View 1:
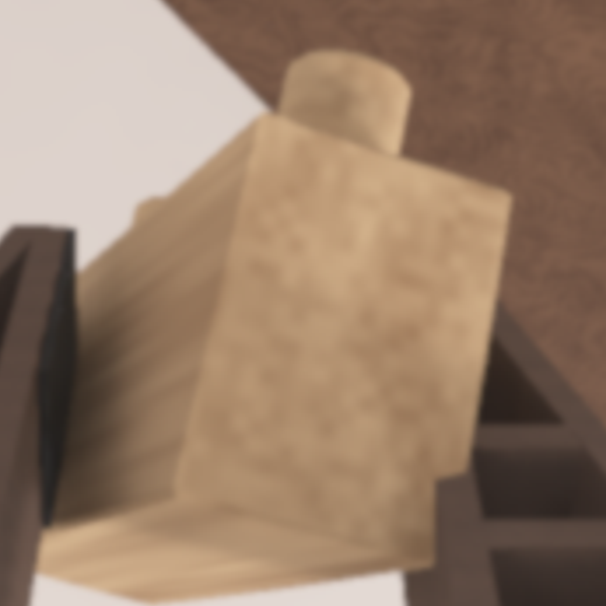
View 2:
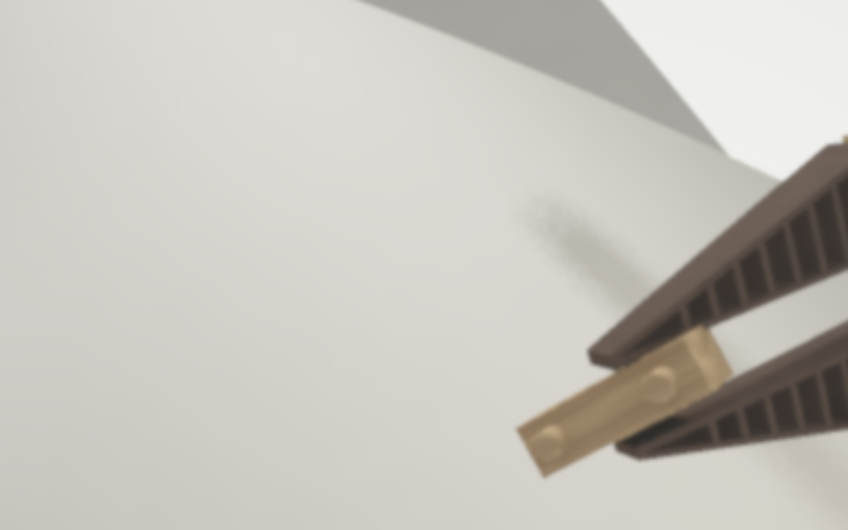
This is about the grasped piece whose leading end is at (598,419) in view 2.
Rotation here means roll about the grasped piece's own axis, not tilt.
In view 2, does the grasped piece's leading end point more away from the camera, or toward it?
toward

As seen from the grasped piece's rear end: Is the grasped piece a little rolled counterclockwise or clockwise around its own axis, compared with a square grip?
clockwise
